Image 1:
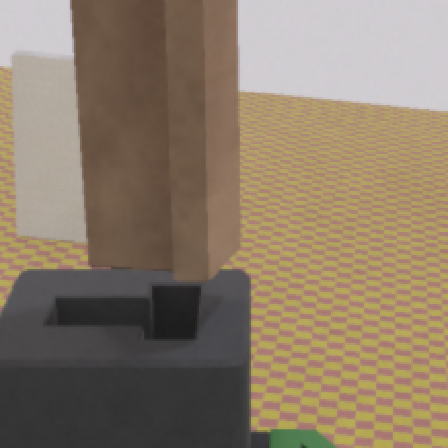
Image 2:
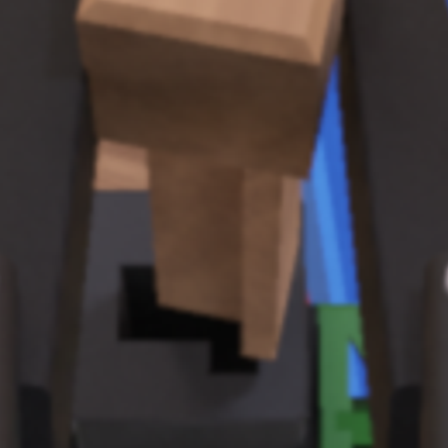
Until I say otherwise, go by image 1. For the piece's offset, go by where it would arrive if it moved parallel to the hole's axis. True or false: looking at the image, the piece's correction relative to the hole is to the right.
False

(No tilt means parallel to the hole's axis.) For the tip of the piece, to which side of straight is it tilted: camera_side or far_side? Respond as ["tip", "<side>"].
["tip", "camera_side"]

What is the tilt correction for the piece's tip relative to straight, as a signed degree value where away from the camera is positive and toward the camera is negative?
+5°

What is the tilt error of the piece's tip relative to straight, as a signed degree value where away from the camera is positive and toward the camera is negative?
-5°
